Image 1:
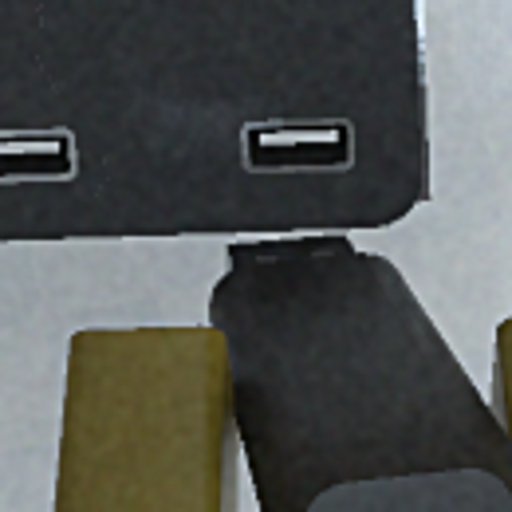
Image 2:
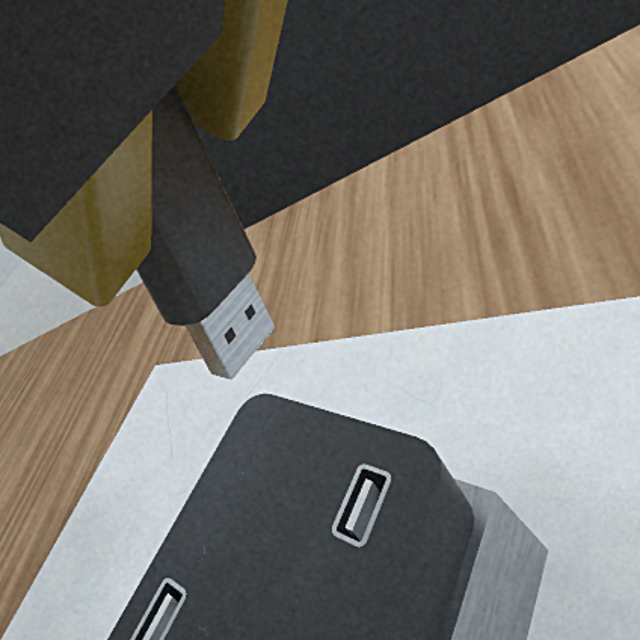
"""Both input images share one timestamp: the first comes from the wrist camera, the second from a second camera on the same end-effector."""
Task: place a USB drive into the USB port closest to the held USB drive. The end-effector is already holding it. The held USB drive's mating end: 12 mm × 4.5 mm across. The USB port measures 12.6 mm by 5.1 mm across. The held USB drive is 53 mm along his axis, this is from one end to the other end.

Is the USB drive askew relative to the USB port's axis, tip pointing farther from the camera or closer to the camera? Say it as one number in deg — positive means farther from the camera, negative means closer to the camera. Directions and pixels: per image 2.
-5

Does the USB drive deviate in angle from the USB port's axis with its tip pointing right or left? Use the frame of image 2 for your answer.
Left
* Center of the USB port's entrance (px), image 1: (298, 146)
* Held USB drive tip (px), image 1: (287, 260)
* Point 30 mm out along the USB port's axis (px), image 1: (291, 219)
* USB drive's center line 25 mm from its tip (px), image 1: (332, 358)
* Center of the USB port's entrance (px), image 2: (361, 503)
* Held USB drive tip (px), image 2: (244, 350)
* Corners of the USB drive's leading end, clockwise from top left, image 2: (254, 323), (276, 327), (232, 381), (210, 375)
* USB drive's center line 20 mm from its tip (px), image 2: (189, 244)
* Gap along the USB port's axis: 43.1 mm
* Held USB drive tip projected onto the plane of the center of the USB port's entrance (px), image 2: (361, 503)
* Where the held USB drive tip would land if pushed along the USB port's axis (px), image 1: (298, 146)
